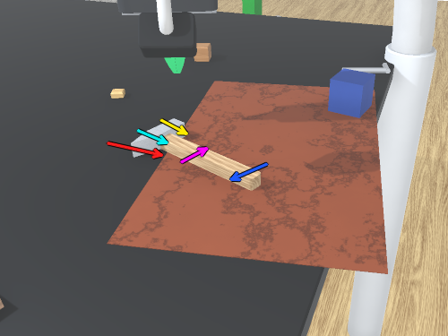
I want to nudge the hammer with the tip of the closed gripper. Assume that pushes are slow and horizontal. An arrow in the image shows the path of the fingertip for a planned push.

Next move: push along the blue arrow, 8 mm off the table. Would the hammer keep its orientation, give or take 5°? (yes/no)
no
